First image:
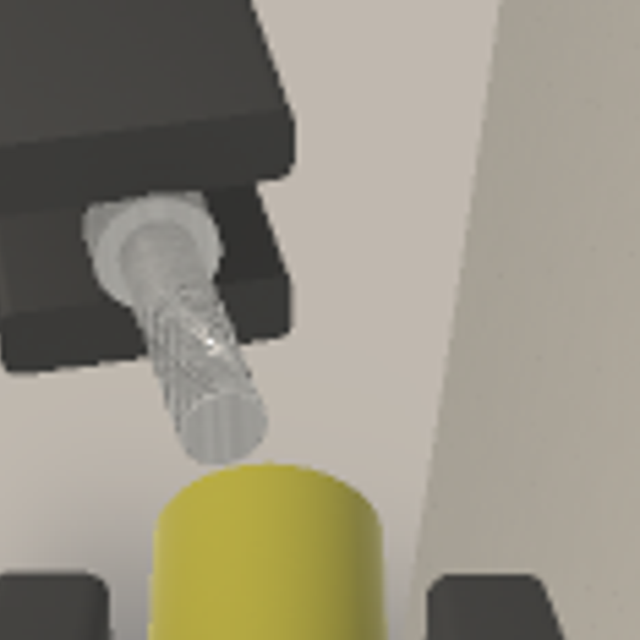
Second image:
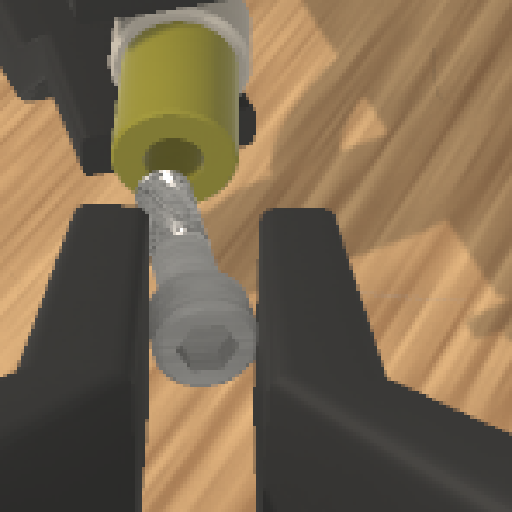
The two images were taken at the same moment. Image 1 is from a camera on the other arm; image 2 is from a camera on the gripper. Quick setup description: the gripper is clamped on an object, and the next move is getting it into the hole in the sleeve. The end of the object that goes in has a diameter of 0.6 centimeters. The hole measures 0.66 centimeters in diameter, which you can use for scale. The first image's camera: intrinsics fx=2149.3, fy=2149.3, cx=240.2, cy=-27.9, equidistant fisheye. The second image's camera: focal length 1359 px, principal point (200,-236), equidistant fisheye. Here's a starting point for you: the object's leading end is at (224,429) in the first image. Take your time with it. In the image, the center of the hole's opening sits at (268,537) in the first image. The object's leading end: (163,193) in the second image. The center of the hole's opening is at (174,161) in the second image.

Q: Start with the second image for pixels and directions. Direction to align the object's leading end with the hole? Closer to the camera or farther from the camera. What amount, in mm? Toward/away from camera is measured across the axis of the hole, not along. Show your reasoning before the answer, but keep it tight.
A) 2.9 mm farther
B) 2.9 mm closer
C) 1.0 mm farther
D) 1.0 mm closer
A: The second image: leading end at (163,193), hole at (174,161)
The first image: leading end at (224,429), hole at (268,537)
Let g be the gap along the axis, d the offset away from the second image's camera, and s the offset to the right in the second image
s ≈ -0.9 mm
In the second image it looks 3.4 mm out along the axis: 0.66 g + 0.76 d = 3.4
In the first image it looks -2.9 mm across the axis (right is positive): 1.0 d + 0.05 s = -2.9
Solving: g = 8.4 mm, d = -2.9 mm
Final answer: A
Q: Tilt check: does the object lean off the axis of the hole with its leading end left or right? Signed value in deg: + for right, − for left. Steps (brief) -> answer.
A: Leading end at (163,193)
20 mm back along its center line: (193,297)
If it were straight, that would be at (153,336)
The difference has a component of 36.8 px right
At about 11.09 px/mm, that's 36.8 / 11.09 = 3.3 mm
Its tail end leans asin(3.3 / 20) = 9° that way, so its leading end points left
Final answer: -9
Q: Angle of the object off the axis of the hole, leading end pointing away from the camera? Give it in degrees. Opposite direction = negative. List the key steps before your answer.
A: Leading end at (163,193)
20 mm back along its center line: (193,297)
If it were straight, that would be at (153,336)
The difference has a component of 35.0 px closer to the camera
At about 7.28 px/mm, that's 35.0 / 7.28 = 4.8 mm
Its tail end leans asin(4.8 / 20) = 14° that way, so its leading end points farther from the camera
Final answer: 14
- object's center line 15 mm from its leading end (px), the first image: (178,309)
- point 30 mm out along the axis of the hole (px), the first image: (270,223)
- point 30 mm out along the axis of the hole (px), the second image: (160,369)
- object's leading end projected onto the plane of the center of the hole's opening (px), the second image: (167,140)
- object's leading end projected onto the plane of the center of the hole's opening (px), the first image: (221,528)
